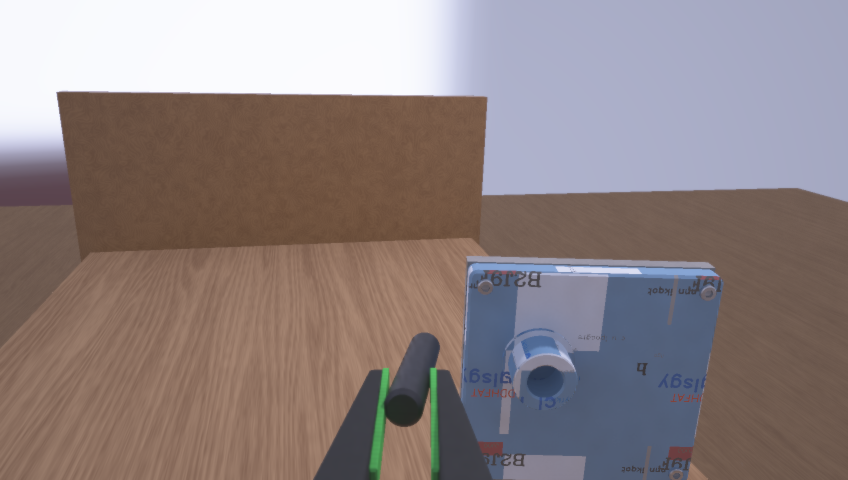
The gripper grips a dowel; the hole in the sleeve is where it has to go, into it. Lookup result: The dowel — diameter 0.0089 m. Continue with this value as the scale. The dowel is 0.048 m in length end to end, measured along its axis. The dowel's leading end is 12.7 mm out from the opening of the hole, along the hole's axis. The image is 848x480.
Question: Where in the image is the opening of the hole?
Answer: (545, 382)

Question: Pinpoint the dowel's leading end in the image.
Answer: (425, 346)

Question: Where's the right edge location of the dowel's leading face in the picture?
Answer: (436, 344)

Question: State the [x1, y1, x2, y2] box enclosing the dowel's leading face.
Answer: [413, 334, 436, 357]

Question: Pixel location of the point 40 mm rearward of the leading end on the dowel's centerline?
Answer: (407, 396)

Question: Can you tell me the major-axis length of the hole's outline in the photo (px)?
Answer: 37 px

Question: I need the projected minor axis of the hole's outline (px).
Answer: 32 px

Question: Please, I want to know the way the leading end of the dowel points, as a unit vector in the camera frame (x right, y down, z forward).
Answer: [0.10, -0.12, 0.99]

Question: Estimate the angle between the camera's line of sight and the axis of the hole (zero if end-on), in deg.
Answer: 32.1°

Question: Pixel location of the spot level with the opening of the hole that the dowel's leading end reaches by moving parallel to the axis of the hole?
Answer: (425, 327)

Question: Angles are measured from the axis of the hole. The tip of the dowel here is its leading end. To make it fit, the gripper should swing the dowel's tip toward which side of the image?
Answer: Left

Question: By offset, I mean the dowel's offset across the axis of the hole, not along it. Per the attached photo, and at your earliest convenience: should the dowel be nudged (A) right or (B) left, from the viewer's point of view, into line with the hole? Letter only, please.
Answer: A

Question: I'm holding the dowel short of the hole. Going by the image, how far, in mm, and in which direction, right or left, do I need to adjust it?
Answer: 34.2 mm, right

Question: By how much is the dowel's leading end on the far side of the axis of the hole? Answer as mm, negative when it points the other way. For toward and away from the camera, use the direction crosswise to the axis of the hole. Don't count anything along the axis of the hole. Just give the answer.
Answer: -27.1

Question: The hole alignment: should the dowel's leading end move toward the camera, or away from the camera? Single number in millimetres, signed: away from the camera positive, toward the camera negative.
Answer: 27.1

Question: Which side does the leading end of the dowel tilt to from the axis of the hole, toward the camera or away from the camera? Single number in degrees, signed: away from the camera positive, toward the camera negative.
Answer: 11.4

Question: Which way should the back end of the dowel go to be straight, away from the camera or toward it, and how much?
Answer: Away from the camera, 11.4 degrees.
